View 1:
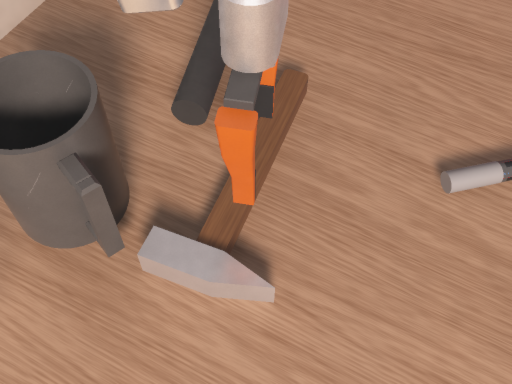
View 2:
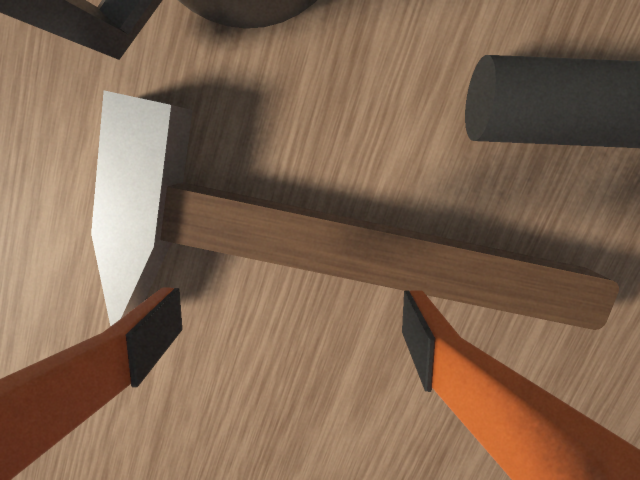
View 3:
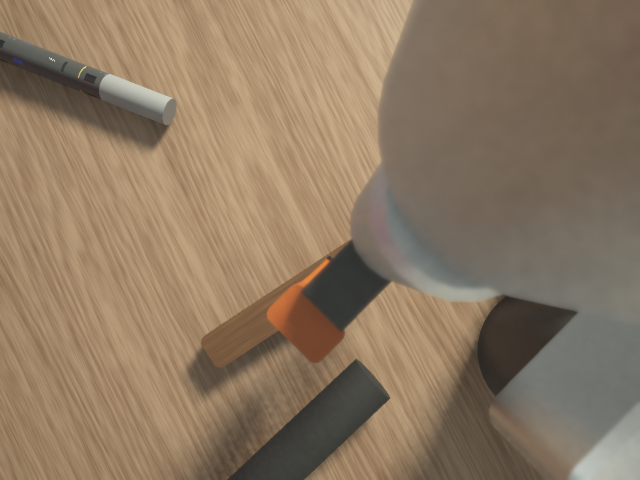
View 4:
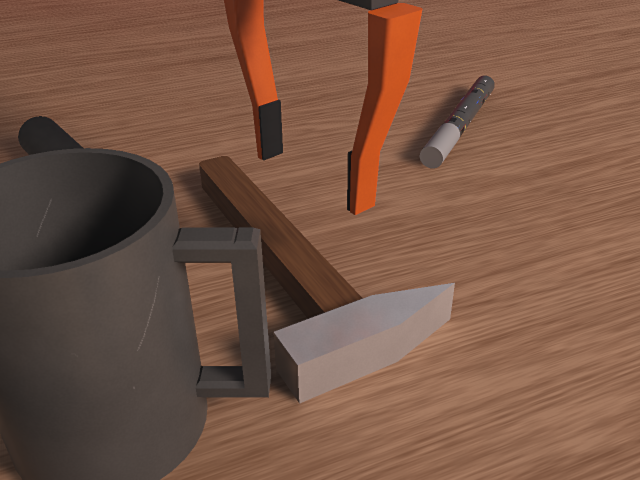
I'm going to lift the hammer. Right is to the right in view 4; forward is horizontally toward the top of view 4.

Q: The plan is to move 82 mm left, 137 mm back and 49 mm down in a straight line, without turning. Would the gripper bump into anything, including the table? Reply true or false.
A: true
